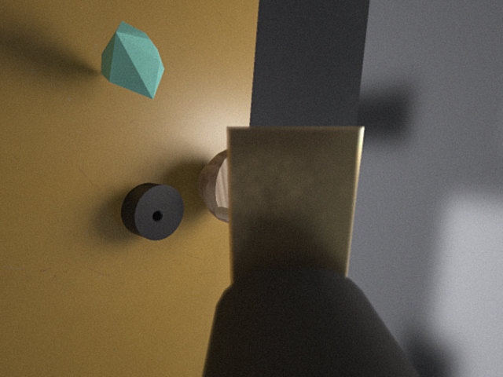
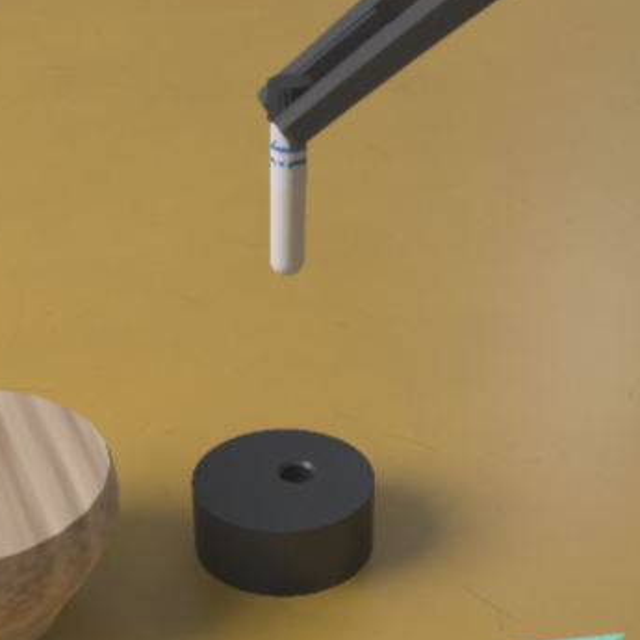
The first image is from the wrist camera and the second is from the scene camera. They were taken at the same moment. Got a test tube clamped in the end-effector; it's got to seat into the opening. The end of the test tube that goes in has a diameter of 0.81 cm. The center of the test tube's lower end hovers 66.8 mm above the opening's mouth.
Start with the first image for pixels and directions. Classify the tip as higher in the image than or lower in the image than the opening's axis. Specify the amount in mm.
higher, 15.4 mm
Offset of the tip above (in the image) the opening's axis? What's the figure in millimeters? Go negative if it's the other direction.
15.4
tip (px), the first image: (216, 210)
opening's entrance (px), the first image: (157, 216)
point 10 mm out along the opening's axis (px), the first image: (164, 218)
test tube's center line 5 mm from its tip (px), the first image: (222, 212)
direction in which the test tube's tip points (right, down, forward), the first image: [-0.80, -0.15, 0.58]
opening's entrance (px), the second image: (296, 471)
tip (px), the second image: (287, 274)
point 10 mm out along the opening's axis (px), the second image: (296, 440)
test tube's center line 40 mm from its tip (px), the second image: (289, 108)
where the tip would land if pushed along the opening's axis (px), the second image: (290, 504)
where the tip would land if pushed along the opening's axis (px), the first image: (160, 198)
